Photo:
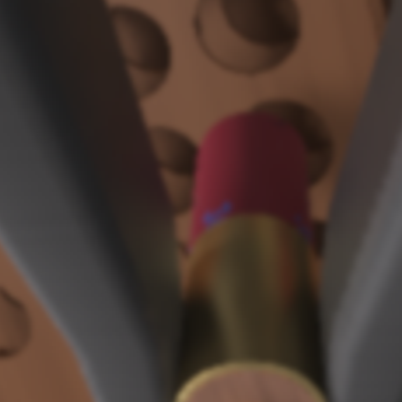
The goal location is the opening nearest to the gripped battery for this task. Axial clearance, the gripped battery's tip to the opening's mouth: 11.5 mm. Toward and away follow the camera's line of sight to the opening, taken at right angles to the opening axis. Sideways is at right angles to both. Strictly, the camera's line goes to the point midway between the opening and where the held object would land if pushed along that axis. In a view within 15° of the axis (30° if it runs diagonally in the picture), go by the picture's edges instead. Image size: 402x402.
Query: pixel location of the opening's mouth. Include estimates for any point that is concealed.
[282, 148]
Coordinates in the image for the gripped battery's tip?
[252, 157]
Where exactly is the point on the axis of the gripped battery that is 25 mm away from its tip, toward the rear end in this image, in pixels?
[251, 237]
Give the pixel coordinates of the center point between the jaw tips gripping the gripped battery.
[251, 384]
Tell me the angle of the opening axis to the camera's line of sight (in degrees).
21.2
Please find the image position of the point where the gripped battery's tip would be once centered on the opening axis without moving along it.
[271, 169]
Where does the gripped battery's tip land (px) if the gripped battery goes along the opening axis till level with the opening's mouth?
[263, 136]
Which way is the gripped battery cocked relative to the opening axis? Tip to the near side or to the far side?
near side
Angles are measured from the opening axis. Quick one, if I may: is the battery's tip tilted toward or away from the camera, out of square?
Toward
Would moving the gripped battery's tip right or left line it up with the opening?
right
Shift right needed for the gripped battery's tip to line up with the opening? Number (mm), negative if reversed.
3.9
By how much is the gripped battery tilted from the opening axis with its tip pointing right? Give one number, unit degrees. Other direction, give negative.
-12.9
